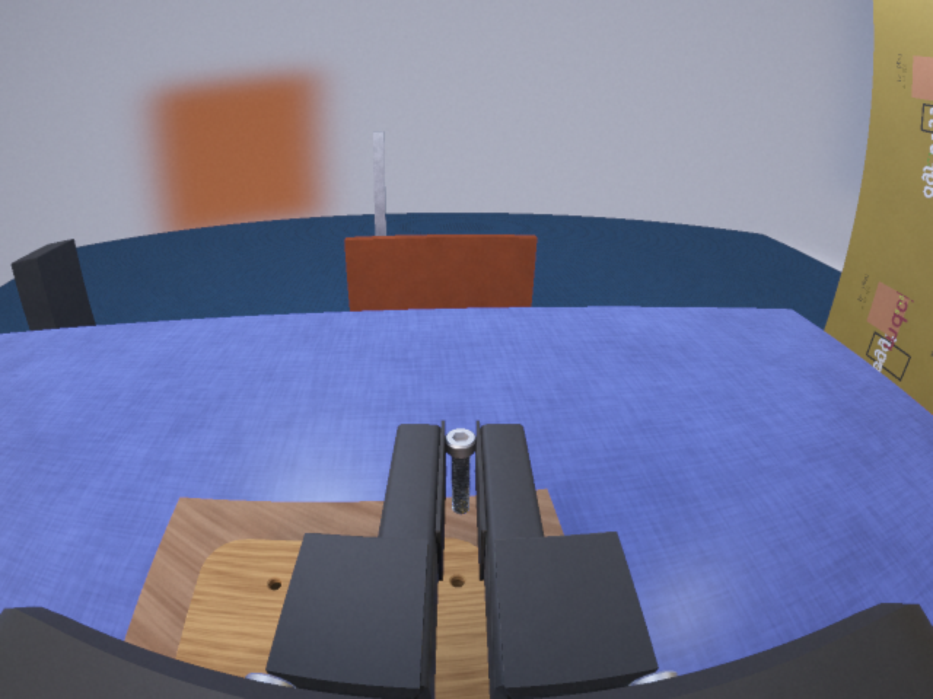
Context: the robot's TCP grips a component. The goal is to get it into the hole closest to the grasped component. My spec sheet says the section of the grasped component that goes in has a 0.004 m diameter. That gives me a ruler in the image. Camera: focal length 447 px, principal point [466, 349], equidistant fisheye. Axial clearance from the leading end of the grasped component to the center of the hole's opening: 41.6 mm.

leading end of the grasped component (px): [460, 508]
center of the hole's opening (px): [457, 581]
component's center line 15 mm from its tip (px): [460, 459]
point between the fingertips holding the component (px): [460, 446]
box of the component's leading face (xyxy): [451, 502, 469, 515]
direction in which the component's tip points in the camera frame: [0.00, 0.89, 0.46]
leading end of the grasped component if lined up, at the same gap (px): [459, 487]
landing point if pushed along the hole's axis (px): [458, 599]
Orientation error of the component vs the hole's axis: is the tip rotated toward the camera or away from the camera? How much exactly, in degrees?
1° toward
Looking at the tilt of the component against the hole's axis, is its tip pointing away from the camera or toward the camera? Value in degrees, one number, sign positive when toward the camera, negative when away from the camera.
1
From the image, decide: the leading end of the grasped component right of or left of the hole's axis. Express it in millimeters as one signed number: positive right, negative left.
0.4
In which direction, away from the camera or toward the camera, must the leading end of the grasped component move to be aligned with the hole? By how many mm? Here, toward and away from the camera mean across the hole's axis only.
6.5 mm away
